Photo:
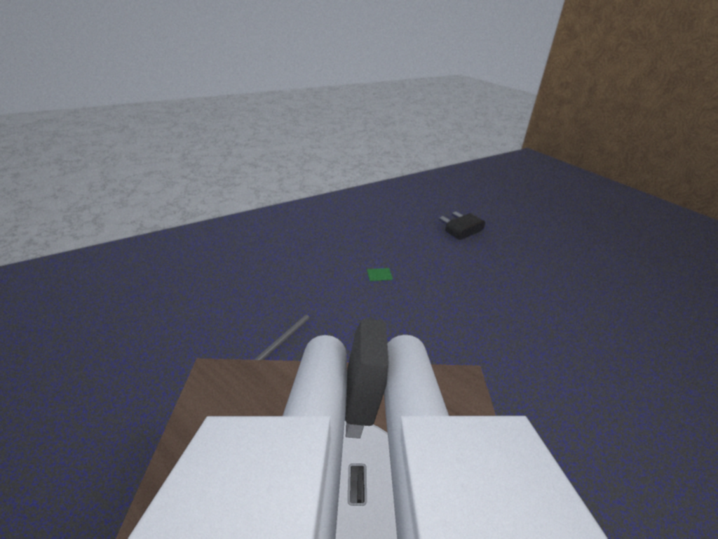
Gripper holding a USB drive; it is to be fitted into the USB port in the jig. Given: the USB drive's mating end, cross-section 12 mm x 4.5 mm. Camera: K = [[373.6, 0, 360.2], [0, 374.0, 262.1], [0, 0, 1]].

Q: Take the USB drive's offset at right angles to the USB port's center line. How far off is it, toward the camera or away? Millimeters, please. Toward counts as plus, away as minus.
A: -2 mm
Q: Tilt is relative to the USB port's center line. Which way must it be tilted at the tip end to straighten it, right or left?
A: right
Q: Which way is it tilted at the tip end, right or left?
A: left
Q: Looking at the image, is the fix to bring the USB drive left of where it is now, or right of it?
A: The fix is to bring it right.
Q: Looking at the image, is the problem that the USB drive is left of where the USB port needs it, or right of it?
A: It's left of it.
